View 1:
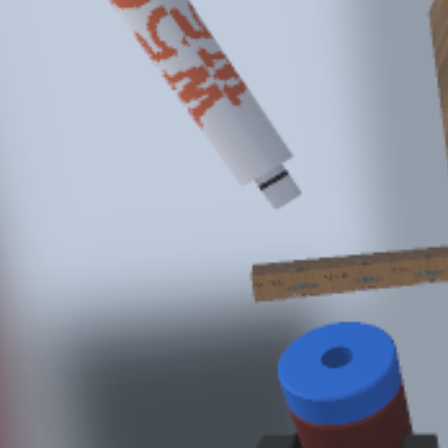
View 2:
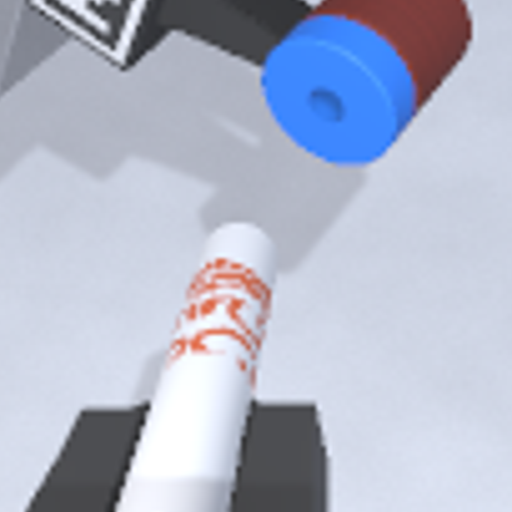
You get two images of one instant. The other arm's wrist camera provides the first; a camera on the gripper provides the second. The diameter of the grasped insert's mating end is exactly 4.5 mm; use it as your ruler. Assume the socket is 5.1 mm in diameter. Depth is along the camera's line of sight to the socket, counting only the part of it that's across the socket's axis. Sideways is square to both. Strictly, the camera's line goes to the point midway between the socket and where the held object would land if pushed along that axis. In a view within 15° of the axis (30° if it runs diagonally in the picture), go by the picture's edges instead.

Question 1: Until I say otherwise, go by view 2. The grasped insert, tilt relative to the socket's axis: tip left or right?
left

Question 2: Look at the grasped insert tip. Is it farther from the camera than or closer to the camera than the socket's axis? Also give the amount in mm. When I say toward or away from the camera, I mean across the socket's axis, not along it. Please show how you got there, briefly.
View 2: tip at (244, 241), socket at (326, 105)
View 1: tip at (288, 201), socket at (337, 357)
Let g be the gap along the axis, d the offset away from view 2's camera, and s the offset to the right in view 2
s ≈ 3.2 mm
In view 2 it looks 17.2 mm out along the axis: 0.72 g + 0.69 d - 0.01 s = 17.2
In view 1 it looks 23.2 mm out along the axis: 0.77 g - 0.34 d + 0.55 s = 23.2
Solving: g = 26.6 mm, d = -2.8 mm
Final answer: closer, 2.8 mm

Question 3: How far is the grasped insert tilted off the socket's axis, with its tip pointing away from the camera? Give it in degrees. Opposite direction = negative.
31
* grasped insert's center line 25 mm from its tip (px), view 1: (174, 36)
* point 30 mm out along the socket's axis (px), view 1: (293, 194)
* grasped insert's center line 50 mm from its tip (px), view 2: (180, 486)
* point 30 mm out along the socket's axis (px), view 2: (194, 253)
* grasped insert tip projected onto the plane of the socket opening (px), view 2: (357, 110)
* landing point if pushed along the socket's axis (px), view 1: (327, 342)

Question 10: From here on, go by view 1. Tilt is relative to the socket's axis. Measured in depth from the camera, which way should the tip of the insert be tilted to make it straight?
Away from the camera
